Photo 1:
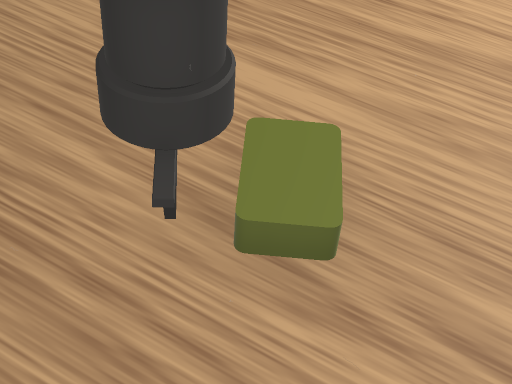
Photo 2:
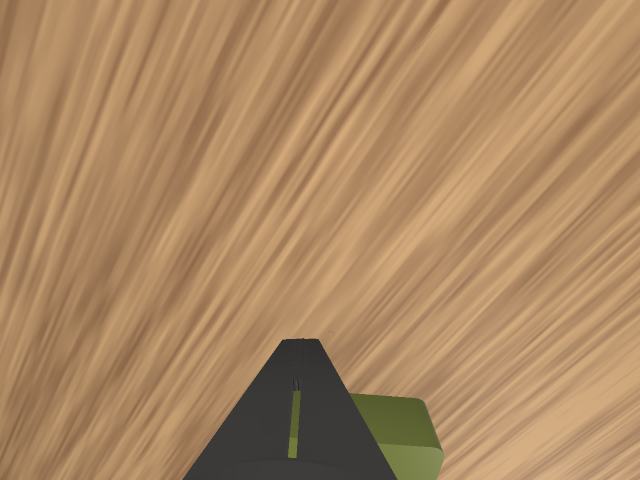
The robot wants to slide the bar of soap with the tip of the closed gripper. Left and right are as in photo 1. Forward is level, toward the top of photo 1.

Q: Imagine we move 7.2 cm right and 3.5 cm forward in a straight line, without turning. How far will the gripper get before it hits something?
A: About 3.9 cm
